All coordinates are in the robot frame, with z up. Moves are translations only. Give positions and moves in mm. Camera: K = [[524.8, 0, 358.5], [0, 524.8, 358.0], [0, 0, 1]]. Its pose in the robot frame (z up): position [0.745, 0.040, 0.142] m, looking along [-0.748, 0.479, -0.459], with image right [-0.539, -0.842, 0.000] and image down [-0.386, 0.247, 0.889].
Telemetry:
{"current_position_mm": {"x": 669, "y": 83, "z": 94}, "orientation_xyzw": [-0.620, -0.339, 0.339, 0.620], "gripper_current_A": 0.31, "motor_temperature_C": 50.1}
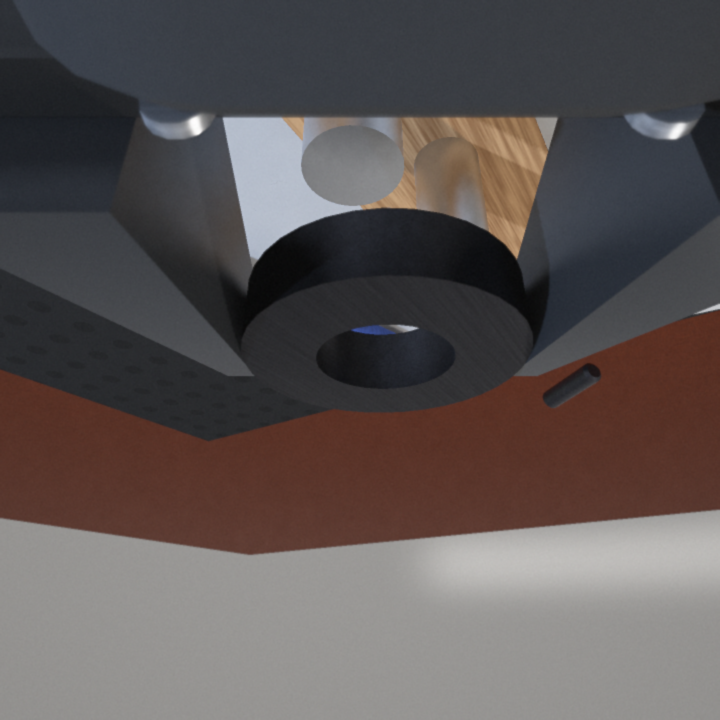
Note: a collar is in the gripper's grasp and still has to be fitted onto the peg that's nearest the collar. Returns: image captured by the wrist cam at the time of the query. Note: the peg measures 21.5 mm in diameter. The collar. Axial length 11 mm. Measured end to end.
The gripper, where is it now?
{"x": 669, "y": 83, "z": 94}

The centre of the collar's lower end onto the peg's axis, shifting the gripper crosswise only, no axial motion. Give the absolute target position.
{"x": 669, "y": 89, "z": 94}
